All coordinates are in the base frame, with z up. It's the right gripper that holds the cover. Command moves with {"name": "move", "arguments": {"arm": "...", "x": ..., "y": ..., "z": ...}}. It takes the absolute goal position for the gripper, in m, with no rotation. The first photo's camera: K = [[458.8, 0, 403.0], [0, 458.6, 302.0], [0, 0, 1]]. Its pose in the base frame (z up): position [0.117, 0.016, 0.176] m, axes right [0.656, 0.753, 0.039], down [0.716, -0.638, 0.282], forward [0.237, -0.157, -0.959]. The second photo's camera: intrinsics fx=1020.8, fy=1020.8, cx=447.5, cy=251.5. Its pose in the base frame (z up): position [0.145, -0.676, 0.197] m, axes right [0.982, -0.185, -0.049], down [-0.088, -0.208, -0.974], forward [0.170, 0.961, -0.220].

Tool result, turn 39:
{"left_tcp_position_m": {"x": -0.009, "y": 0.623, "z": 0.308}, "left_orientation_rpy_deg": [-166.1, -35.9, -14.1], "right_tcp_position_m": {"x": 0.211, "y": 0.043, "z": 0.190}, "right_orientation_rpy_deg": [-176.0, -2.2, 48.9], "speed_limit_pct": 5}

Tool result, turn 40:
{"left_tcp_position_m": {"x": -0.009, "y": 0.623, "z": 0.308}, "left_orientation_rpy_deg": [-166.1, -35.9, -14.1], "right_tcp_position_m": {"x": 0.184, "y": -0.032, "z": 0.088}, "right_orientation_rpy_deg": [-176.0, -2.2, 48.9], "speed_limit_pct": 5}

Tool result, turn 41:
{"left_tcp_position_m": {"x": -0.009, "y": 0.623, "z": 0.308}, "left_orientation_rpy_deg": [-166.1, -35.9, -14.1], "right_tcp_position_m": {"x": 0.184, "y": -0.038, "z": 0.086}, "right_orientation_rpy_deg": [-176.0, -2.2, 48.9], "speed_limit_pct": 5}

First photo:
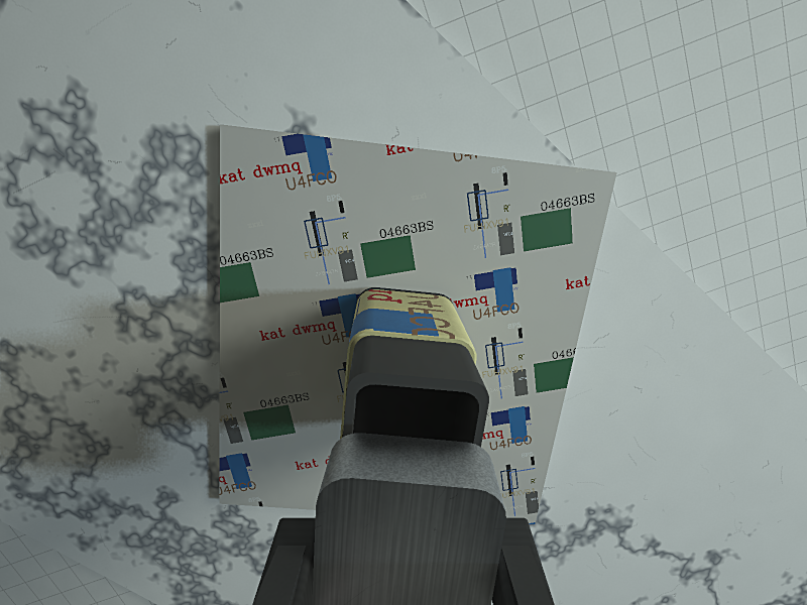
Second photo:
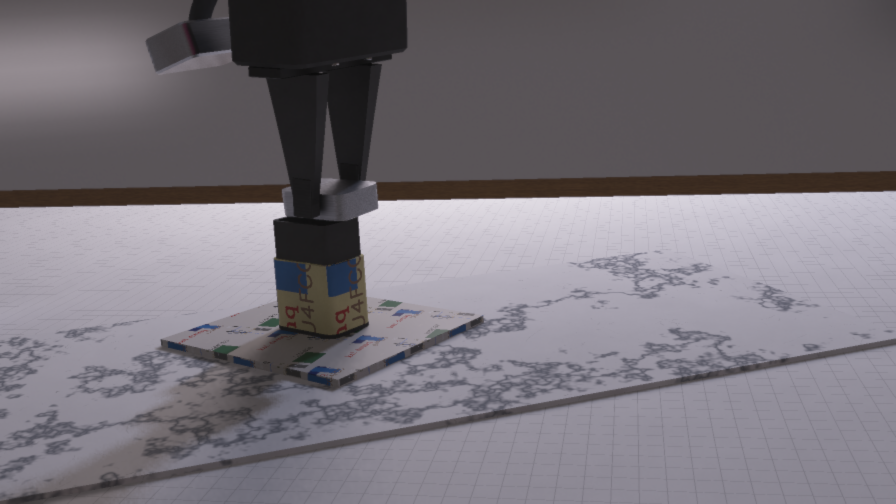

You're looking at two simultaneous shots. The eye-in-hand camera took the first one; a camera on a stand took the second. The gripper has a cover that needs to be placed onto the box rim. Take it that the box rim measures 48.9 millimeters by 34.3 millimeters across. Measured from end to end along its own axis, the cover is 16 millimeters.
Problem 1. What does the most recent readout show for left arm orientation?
[-166.1, -35.9, -14.1]
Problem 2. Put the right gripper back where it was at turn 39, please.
{"name": "move", "arguments": {"arm": "right", "x": 0.211, "y": 0.043, "z": 0.190}}
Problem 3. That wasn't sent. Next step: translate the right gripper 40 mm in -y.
{"name": "move", "arguments": {"arm": "right", "x": 0.184, "y": -0.078, "z": 0.086}}
